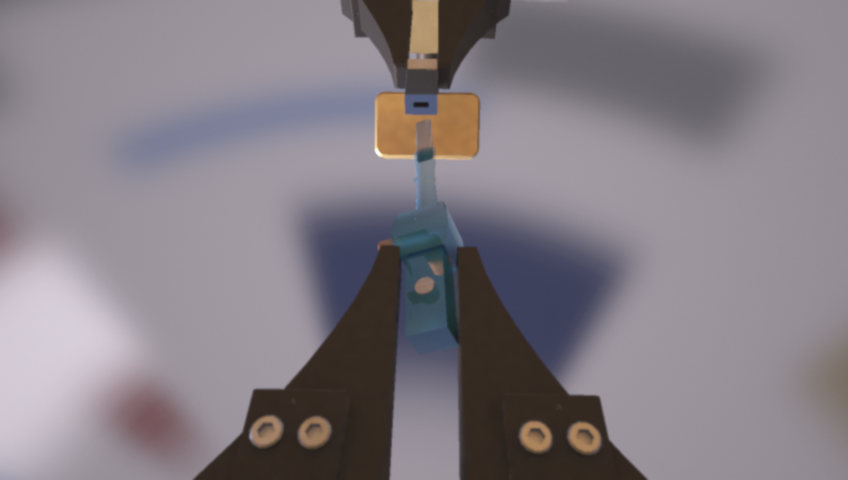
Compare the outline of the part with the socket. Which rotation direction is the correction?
Clockwise
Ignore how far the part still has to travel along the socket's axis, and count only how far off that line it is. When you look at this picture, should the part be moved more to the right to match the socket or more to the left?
left
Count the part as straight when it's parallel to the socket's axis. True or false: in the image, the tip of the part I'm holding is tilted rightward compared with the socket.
False
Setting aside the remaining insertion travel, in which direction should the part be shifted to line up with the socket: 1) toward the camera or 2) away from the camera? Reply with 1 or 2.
2
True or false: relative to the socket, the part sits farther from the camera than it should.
False
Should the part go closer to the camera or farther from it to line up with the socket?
Farther
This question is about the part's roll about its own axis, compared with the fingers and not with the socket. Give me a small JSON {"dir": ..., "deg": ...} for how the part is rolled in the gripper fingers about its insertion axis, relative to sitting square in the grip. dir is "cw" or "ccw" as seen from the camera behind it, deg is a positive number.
{"dir": "ccw", "deg": 20.9}
